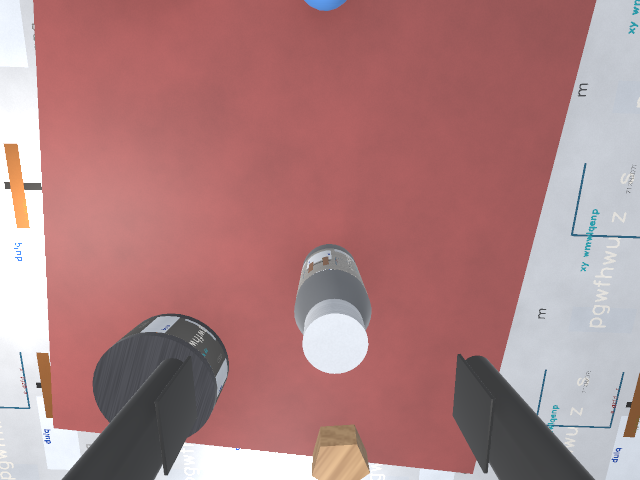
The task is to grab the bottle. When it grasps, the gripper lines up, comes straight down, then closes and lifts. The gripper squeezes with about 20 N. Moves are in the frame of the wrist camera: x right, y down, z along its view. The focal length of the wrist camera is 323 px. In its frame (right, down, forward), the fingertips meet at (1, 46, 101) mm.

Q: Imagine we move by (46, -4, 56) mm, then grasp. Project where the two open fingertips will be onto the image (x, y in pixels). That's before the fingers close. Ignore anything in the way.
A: (333, 325) and (500, 323)

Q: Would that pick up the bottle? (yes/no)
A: no

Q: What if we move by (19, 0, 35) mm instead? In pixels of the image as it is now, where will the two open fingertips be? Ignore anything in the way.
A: (272, 349) and (466, 347)

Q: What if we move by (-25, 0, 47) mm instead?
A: (179, 340) and (356, 338)

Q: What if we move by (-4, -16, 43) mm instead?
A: (222, 306) and (404, 304)

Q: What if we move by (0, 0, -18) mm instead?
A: (167, 419) and (484, 417)

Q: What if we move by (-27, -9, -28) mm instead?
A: (25, 403) and (384, 400)

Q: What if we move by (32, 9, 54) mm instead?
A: (304, 354) and (474, 353)

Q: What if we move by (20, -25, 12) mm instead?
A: (265, 298) and (498, 296)
